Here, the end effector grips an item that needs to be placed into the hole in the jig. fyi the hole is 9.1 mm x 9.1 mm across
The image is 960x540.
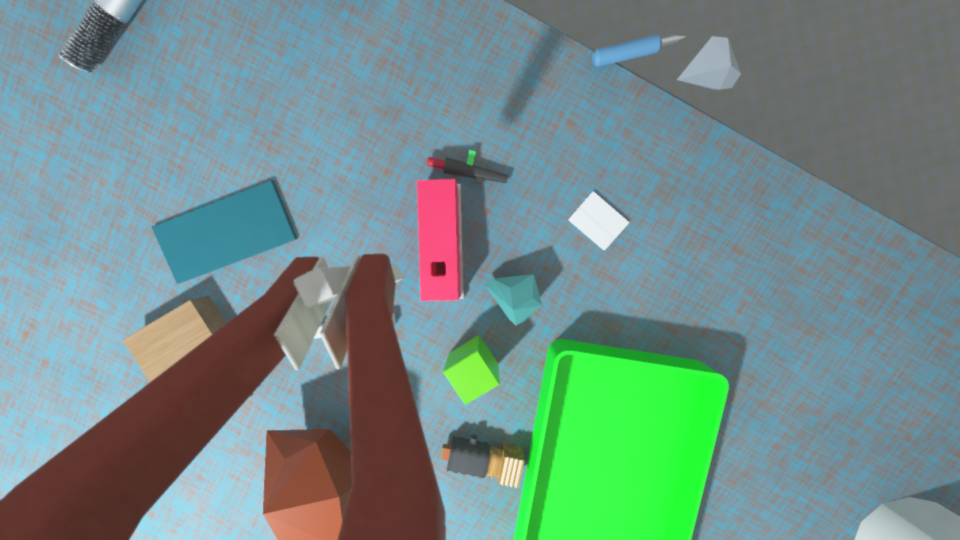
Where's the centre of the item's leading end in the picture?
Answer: (393, 274)
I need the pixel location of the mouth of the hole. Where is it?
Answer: (438, 268)
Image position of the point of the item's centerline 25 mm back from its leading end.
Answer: (375, 277)
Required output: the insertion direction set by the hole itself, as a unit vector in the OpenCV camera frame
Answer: [0.04, -0.04, 1.00]
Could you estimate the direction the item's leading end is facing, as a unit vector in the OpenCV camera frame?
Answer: [0.04, -0.04, 1.00]
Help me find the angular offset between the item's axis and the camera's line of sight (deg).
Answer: 15.4
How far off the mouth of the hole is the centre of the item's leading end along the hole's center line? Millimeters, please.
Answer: Unclear from nearly end-on: about 40 to 63 mm. A side view would settle it.
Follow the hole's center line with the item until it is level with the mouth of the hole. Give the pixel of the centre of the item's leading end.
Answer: (416, 270)
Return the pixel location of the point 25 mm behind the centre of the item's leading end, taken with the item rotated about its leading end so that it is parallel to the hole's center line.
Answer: (375, 277)
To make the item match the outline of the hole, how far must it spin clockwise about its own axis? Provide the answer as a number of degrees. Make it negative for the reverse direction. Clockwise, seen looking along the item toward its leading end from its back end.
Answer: +25.0
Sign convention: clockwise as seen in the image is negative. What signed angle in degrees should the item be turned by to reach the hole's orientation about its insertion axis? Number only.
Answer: -25.0
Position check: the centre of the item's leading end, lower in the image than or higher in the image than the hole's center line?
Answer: lower
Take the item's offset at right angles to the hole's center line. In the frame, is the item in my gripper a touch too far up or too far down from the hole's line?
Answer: down
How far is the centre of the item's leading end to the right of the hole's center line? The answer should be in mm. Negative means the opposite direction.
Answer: -13.6
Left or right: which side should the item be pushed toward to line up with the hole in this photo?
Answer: right
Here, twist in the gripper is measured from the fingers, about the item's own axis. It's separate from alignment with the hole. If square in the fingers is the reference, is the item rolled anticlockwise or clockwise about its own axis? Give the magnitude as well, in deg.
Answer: 24.1° anticlockwise
